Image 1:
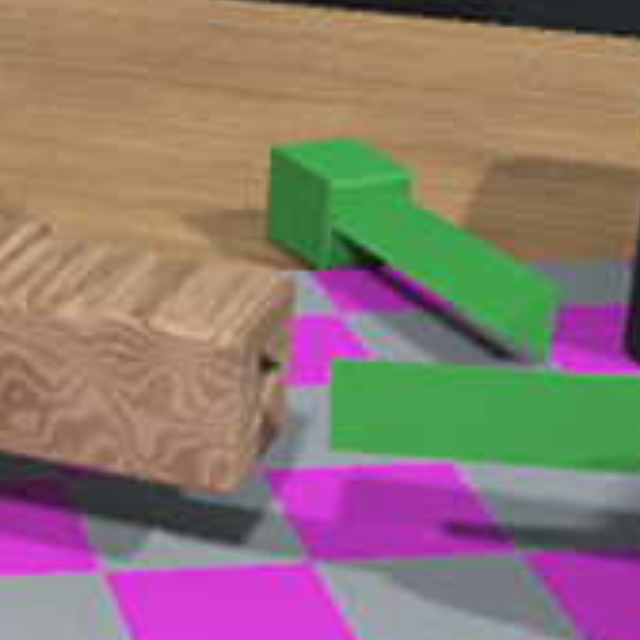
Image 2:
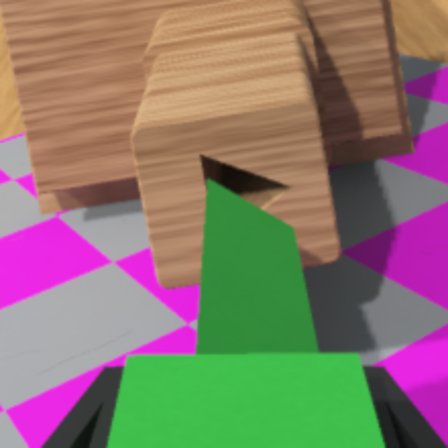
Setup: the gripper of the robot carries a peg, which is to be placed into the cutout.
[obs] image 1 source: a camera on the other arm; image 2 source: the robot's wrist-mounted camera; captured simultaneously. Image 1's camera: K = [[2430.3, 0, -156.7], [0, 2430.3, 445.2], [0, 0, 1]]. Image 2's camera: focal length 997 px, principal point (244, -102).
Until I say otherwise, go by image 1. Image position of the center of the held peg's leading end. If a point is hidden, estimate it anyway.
(335, 398)
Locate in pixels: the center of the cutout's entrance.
(264, 385)
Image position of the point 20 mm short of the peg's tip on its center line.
(483, 408)
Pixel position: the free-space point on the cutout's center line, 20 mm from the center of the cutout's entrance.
(407, 411)
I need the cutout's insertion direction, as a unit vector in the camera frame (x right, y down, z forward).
[-0.91, -0.18, 0.38]
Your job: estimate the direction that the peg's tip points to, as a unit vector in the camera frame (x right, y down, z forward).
[-0.92, -0.08, 0.40]
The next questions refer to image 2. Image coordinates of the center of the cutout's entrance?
(236, 196)
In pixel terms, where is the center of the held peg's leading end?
(236, 227)
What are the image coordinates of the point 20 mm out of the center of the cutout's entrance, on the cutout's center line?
(234, 264)
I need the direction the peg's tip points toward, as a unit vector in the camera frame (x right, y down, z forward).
[-0.02, -0.01, 1.00]
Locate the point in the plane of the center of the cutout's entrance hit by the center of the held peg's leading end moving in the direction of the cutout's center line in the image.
(236, 196)
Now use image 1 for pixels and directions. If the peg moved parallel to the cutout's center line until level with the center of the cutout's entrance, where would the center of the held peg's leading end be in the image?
(264, 385)
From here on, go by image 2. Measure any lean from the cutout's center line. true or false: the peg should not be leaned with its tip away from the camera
true
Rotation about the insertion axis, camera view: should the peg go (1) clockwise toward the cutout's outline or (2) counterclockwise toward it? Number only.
2
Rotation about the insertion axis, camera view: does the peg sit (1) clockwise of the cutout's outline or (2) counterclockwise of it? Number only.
1
